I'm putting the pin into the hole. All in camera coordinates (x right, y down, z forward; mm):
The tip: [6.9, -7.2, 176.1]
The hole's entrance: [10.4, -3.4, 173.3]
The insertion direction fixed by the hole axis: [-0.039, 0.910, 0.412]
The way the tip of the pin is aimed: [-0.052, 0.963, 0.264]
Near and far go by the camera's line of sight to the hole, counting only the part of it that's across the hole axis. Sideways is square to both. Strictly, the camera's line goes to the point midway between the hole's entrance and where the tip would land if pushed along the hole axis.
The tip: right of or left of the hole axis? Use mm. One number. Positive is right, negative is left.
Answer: -4
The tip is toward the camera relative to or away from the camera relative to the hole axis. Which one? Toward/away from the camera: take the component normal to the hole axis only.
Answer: Away
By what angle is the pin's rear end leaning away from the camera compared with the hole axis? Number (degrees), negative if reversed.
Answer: 9
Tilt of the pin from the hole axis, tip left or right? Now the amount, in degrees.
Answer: 0 degrees
